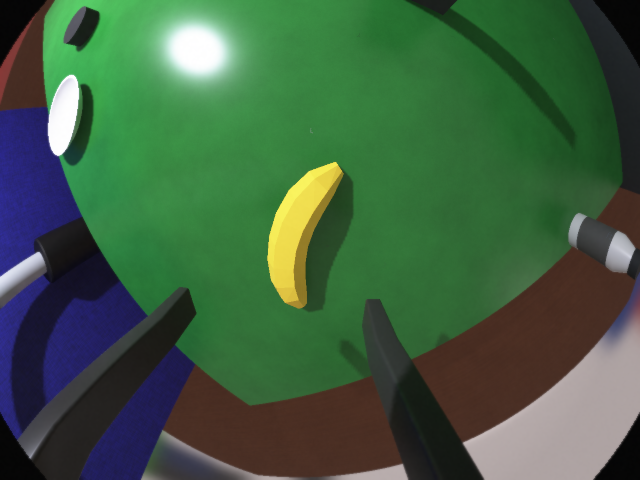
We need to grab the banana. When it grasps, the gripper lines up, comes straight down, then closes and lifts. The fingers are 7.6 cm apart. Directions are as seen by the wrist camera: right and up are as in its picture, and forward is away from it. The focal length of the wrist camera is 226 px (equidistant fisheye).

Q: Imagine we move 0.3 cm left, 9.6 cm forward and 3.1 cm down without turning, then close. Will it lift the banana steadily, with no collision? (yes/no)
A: no

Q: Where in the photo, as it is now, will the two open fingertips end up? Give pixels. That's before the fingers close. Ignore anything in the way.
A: [249, 307] and [337, 312]
